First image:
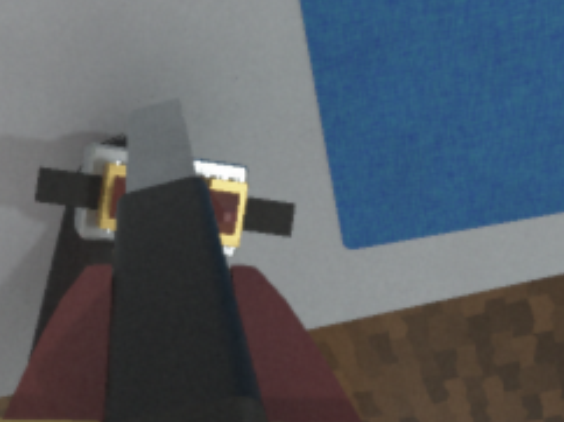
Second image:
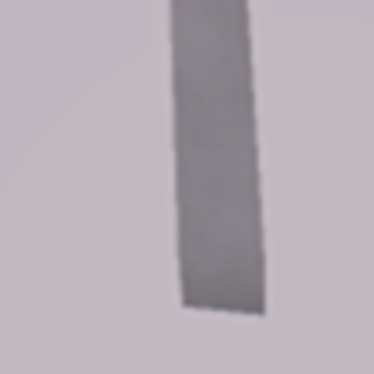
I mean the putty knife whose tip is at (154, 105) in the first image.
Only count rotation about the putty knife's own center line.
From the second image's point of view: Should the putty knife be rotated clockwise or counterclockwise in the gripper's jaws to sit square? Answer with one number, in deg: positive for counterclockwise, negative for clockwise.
16
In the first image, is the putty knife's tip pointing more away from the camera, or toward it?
Away
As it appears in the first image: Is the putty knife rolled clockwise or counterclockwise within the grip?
Counterclockwise
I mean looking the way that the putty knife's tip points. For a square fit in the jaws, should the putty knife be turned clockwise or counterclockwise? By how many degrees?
Clockwise, 16°
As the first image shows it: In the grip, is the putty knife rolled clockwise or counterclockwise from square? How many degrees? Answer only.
Counterclockwise, 16°
